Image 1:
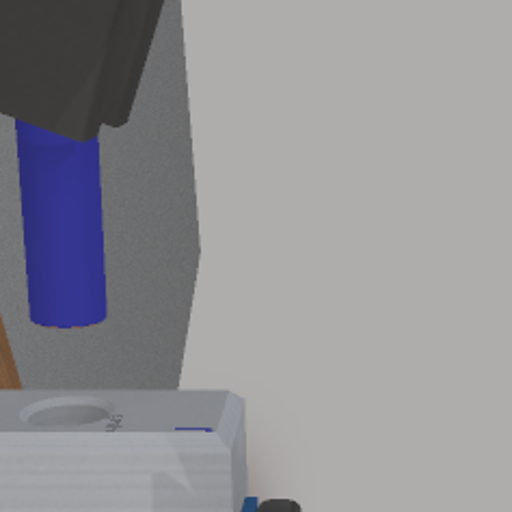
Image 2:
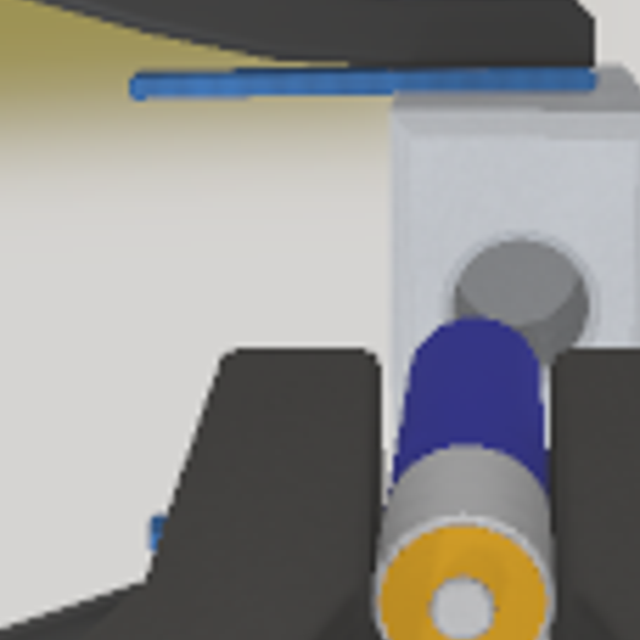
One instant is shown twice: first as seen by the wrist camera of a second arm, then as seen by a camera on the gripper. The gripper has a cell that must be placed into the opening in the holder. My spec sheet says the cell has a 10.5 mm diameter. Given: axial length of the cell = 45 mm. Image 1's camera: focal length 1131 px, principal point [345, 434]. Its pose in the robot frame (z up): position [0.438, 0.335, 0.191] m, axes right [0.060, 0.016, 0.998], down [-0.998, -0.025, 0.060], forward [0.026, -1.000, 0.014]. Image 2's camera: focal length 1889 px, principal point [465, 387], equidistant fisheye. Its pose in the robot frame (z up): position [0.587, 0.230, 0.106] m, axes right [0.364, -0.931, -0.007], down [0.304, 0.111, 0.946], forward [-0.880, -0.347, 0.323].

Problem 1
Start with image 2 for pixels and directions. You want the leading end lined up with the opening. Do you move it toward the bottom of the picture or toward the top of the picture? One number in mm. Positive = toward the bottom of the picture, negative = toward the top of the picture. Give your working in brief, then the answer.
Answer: Leading end at [475, 380], opening at [520, 309]
Gap along the axis ≈ 14.8 mm
Pushed straight in, it lands at [475, 335]
Its miss has a component of 26.2 px toward the bottom of the picture
Scale that way ≈ 11.31 px/mm
Offset = 26.2 / 11.31 = 2.3 mm
Answer: -2.3

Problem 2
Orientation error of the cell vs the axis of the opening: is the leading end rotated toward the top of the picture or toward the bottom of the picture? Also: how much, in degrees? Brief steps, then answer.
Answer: Leading end at [475, 380]
30 mm back along its center line: [467, 516]
If it were straight, that would be at [473, 503]
The difference has a component of 12.5 px toward the bottom of the picture
At about 14.89 px/mm, that's 12.5 / 14.89 = 0.8 mm
Its tail end leans asin(0.8 / 30) = 2° that way, so its leading end points toward the top of the picture
Answer: 2 deg up

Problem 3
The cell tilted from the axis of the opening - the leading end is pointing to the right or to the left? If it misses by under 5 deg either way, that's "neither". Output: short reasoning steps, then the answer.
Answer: Leading end at [475, 380]
30 mm back along its center line: [467, 516]
If it were straight, that would be at [473, 503]
The difference has a component of 5.9 px to the left
At about 15.76 px/mm, that's 5.9 / 15.76 = 0.4 mm
Its tail end leans asin(0.4 / 30) = 1° that way, so its leading end points to the right
Answer: neither
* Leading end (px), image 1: [68, 319]
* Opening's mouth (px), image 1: [67, 410]
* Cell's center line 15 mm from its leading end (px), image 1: [62, 211]
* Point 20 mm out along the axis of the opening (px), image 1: [55, 276]
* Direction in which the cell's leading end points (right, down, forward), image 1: [-0.03, 0.93, 0.36]
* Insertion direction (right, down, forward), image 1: [0.00, 0.94, 0.35]
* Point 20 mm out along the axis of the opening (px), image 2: [526, 368]
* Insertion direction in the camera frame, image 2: [0.01, -0.26, 0.96]
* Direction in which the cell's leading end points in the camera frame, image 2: [0.02, -0.29, 0.96]
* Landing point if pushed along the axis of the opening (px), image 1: [77, 419]
